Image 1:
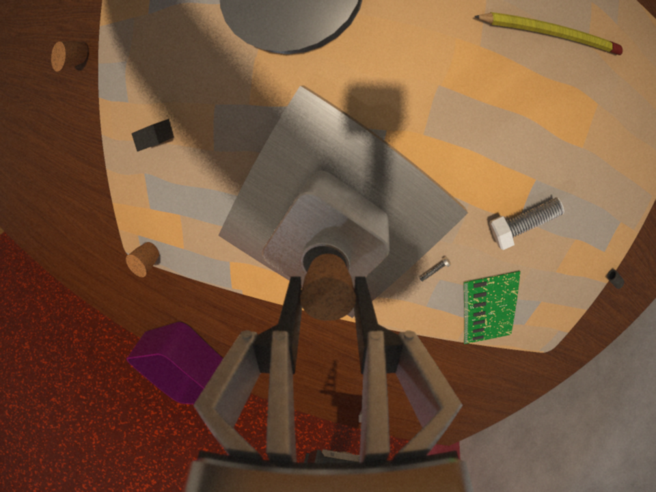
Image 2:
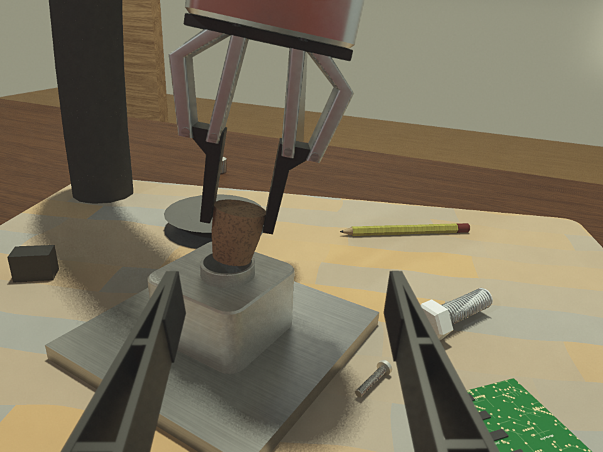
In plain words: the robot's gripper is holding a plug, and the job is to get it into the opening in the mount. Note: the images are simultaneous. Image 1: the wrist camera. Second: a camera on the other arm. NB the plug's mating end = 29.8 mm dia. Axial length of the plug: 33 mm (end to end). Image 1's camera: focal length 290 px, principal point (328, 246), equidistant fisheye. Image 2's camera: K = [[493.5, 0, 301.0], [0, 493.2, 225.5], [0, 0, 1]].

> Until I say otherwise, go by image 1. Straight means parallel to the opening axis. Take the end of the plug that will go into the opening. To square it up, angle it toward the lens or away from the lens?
Toward the lens
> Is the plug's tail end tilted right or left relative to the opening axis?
Right
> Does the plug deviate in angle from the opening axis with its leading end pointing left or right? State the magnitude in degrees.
8° left
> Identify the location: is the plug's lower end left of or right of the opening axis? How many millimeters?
2.9 mm right
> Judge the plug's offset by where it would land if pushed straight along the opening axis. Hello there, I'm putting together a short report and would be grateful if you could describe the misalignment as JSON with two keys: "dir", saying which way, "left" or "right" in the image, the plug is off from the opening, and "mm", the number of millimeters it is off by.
{"dir": "right", "mm": 2.9}
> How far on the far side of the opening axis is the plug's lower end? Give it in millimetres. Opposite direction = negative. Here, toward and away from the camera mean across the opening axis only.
+0.4
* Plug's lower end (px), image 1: (328, 269)
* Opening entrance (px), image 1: (324, 264)
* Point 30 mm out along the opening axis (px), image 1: (316, 295)
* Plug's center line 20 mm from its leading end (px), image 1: (328, 287)
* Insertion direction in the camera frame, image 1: [0.16, -0.55, 0.82]
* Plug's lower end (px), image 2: (231, 257)
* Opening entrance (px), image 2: (227, 261)
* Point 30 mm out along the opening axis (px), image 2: (226, 217)
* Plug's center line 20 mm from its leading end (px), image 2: (237, 227)
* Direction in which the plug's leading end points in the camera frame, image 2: [-0.20, 0.93, 0.32]
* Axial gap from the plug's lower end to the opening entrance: 3.2 mm
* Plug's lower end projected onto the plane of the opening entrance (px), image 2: (231, 262)
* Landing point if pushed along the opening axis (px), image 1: (328, 266)
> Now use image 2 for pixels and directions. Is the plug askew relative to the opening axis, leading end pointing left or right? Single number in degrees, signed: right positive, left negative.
-10
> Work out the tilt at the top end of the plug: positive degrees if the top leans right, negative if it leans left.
+10°
